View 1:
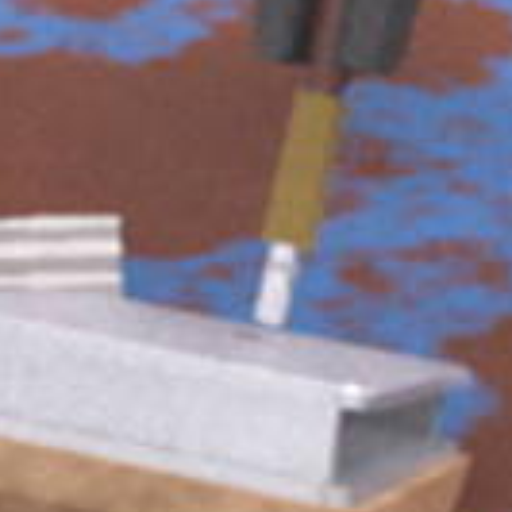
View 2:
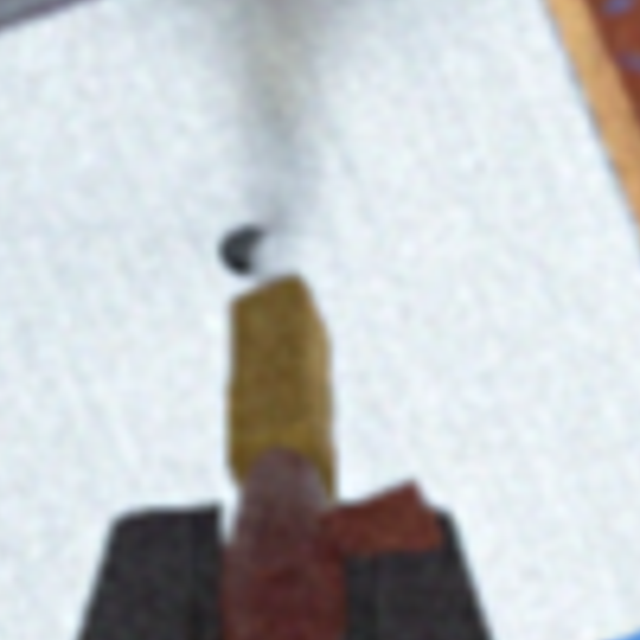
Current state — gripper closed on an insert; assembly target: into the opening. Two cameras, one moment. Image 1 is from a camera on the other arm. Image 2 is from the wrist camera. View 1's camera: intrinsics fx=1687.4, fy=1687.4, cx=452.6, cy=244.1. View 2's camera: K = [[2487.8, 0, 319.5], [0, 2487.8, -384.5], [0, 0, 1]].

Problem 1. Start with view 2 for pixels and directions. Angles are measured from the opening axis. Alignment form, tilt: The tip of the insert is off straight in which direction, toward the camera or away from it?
The tip is off straight by 5° away from the camera.
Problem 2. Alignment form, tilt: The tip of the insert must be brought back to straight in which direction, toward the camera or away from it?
The tip must be brought back 5° toward the camera.
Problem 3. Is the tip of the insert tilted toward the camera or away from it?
away
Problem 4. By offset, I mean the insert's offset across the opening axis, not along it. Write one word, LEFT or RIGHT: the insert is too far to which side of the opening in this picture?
RIGHT
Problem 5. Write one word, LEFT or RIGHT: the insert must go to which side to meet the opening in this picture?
LEFT
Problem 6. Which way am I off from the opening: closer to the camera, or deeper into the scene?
Closer to the camera.
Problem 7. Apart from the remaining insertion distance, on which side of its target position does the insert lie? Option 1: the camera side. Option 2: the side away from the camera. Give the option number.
1
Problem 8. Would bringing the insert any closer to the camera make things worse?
Yes
